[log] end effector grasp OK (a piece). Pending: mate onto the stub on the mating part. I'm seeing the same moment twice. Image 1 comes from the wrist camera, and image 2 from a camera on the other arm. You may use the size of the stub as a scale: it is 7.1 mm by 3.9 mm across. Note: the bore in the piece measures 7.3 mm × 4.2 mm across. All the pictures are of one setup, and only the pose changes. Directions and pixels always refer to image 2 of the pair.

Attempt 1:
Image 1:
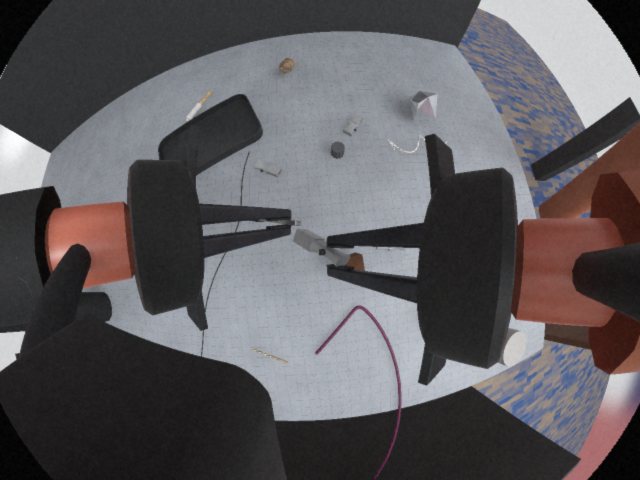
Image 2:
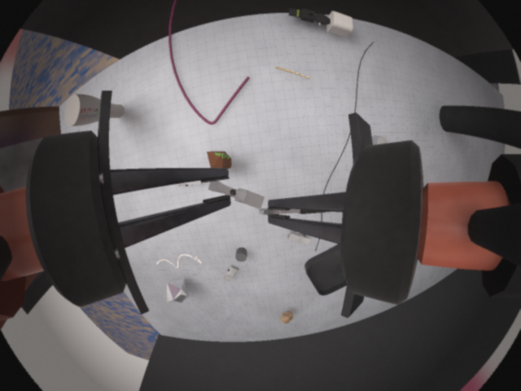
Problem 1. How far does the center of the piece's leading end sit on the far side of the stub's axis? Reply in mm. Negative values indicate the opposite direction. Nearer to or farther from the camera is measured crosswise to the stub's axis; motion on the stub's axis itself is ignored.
-2.1
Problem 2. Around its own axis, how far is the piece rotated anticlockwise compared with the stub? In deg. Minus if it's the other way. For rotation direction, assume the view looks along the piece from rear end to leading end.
0
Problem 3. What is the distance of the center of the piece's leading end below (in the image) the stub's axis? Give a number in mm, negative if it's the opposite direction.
-8.5

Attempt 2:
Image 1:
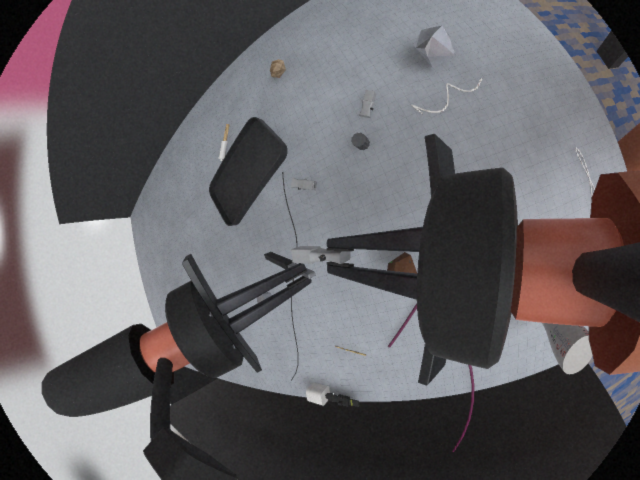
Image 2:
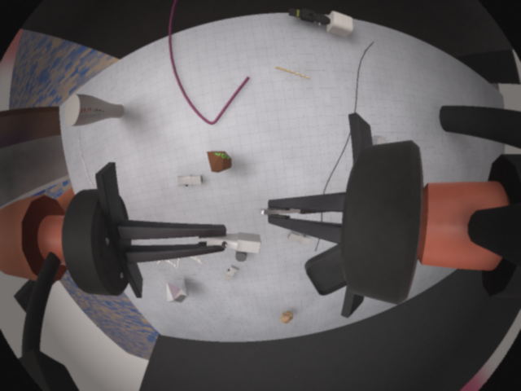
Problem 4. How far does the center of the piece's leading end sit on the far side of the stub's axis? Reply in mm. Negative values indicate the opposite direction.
-1.7
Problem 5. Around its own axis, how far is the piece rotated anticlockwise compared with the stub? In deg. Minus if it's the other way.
-12
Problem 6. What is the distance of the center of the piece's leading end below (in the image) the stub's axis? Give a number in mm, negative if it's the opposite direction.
26.7

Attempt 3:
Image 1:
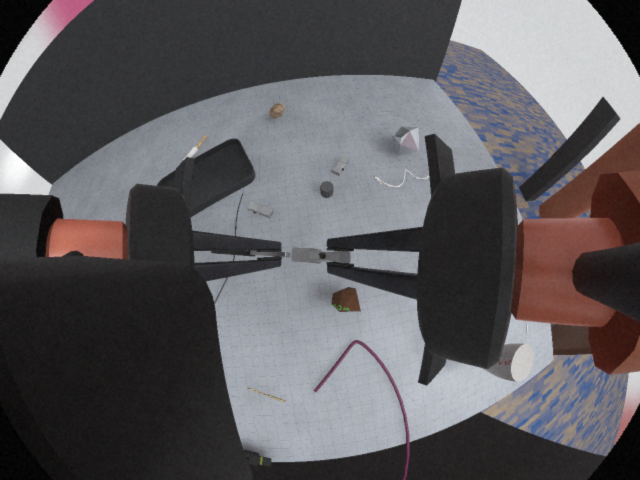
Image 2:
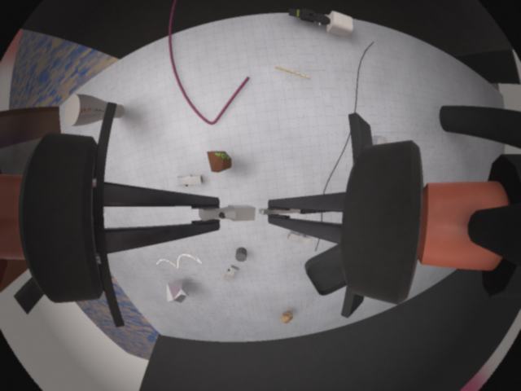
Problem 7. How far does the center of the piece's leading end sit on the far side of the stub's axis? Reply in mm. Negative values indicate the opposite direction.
-0.1
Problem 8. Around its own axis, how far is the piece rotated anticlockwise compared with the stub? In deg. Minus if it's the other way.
0
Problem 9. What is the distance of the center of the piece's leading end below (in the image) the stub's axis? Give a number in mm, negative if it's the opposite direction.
0.0

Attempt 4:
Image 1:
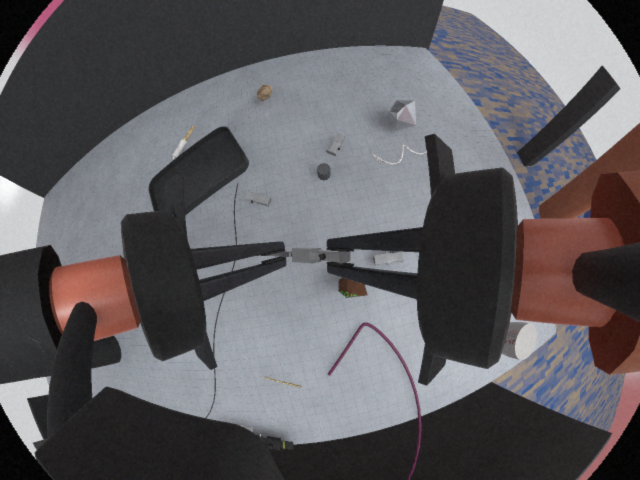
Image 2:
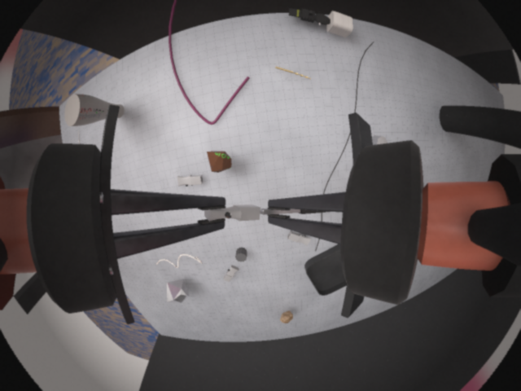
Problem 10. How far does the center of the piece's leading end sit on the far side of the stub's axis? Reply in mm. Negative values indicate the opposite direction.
0.0
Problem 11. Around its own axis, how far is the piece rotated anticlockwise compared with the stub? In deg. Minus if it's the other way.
0
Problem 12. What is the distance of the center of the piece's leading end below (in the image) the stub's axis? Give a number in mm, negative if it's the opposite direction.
0.0
